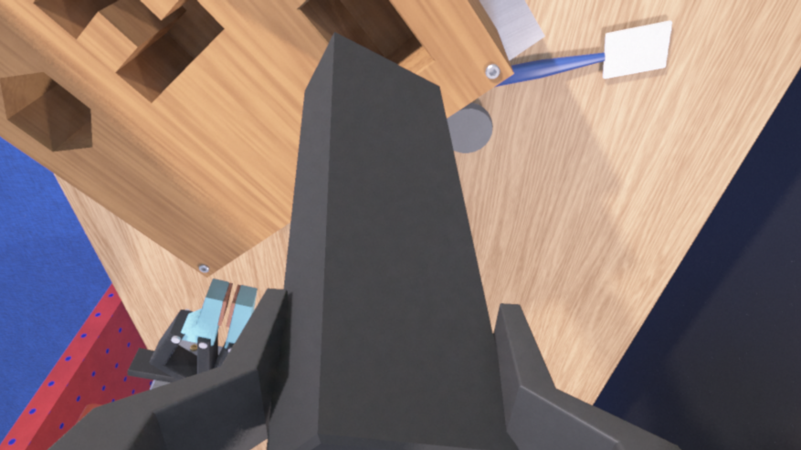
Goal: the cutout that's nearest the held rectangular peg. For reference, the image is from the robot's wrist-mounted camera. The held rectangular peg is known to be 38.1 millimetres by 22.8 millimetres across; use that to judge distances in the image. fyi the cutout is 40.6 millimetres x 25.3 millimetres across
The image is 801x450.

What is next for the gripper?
Swing the held rectangular peg's back end 9 degrees left and 8 degrees towards the camera, pivoting on its tip. Turn it 21 degrees clockwise, as seen from its back end. Move the held rectangular peg 5.2 mm left and 10.1 mm towards the camera. Then slide it straight in.
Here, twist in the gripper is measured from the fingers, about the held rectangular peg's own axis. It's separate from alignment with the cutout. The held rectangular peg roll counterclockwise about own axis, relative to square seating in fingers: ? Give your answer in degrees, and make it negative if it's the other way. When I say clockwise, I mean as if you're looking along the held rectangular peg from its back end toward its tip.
-29
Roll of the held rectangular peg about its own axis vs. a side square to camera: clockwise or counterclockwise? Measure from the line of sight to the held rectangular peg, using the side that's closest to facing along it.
clockwise
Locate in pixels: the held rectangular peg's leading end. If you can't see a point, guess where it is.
(372, 86)
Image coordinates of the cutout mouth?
(368, 35)
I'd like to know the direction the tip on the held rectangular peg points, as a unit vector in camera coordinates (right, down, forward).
[-0.07, -0.77, 0.63]
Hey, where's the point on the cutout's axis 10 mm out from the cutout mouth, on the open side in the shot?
(365, 46)
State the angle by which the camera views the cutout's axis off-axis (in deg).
19
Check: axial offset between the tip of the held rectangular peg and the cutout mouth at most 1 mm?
no
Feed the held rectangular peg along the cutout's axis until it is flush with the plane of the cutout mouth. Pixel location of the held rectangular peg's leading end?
(376, 68)
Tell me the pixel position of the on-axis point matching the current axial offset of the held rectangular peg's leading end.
(363, 52)
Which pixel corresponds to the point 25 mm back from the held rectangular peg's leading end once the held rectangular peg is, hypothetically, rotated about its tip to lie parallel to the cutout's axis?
(365, 122)
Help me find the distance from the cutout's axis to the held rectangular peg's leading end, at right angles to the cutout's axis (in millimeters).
11.4
